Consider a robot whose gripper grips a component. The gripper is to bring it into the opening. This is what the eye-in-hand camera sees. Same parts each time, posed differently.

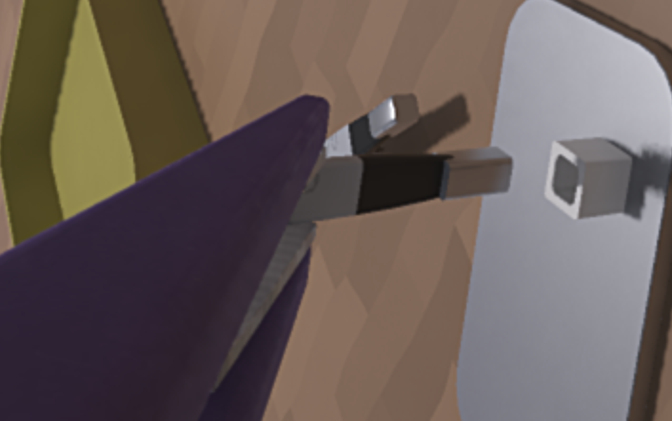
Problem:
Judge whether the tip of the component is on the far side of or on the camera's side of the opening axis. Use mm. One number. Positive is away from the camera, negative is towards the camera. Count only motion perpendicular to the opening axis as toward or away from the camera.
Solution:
0.0

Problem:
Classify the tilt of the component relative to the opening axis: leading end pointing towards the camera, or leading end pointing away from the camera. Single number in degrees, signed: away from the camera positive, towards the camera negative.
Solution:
2.0

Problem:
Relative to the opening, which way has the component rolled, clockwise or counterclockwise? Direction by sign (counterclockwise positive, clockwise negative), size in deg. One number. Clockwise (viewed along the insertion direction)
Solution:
-0.1

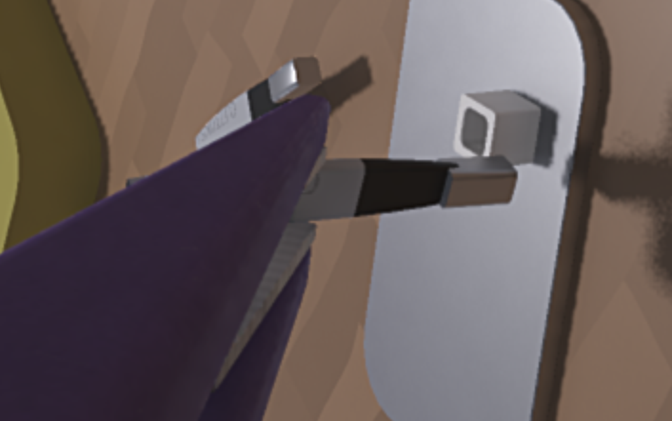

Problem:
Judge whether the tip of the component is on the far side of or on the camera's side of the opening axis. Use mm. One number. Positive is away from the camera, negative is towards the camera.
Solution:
-7.5

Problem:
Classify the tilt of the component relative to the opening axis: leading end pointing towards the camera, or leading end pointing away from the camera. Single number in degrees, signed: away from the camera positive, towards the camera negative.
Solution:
-5.0

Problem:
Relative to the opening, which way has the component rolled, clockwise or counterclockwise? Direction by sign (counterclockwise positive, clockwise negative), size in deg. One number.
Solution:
-8.1

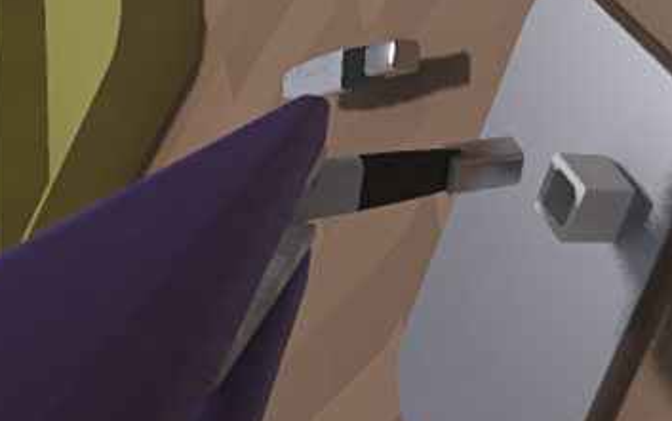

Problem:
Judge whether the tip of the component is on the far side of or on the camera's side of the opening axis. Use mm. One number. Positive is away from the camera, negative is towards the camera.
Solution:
7.3

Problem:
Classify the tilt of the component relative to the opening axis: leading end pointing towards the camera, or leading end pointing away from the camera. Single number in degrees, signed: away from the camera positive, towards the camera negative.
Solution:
-7.0

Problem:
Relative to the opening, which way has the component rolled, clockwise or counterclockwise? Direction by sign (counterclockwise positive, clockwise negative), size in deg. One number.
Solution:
-0.4

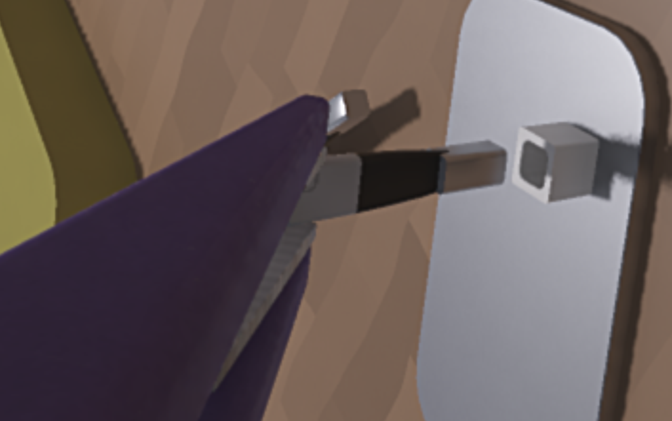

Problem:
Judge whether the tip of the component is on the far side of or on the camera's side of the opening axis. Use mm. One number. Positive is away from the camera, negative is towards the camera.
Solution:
-1.2

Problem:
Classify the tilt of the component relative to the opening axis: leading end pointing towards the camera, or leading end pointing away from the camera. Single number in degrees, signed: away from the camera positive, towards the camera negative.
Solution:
0.0

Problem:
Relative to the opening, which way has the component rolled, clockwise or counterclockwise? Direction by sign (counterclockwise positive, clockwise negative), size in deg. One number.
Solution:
2.4

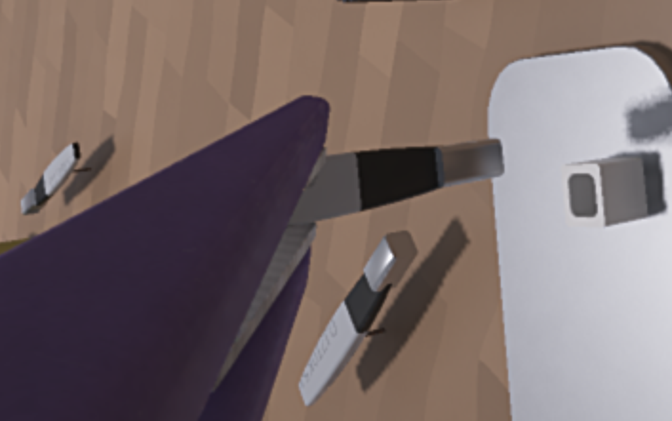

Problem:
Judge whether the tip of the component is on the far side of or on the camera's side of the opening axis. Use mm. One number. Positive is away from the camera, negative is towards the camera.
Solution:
5.2

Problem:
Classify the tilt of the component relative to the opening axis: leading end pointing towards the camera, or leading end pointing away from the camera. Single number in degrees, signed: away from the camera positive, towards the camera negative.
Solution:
1.6

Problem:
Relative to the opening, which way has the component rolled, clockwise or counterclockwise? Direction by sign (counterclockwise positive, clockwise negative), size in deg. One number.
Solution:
0.6

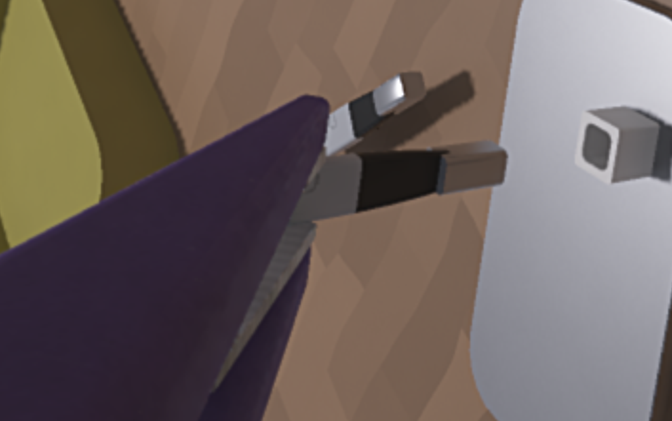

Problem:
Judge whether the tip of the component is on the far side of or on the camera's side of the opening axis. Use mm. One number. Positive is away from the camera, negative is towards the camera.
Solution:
0.0

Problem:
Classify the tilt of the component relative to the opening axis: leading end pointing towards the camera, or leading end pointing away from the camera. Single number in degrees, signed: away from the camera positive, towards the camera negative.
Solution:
0.0

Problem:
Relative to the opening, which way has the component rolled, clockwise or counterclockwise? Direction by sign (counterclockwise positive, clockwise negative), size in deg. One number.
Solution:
0.0

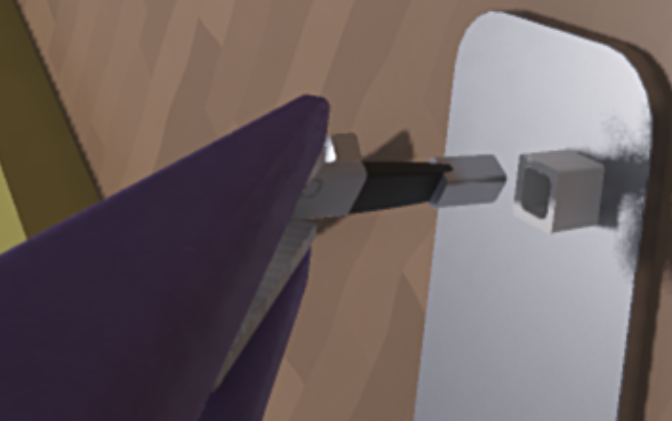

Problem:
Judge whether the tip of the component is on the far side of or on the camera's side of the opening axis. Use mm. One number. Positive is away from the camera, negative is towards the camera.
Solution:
7.8

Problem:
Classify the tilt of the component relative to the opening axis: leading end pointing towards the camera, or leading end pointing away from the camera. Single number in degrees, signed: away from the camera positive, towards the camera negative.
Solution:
1.0

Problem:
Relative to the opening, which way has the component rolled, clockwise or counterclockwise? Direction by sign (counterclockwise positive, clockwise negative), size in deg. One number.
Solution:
-28.0

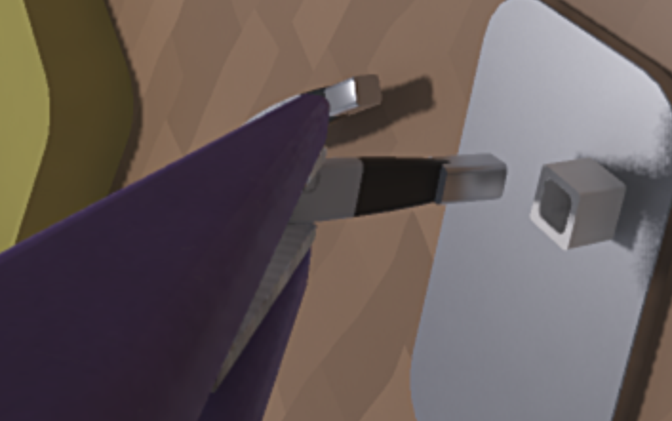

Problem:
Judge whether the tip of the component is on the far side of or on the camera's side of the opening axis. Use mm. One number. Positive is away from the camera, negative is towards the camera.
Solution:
8.2

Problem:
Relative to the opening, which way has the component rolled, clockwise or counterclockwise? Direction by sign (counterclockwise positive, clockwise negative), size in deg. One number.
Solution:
6.7
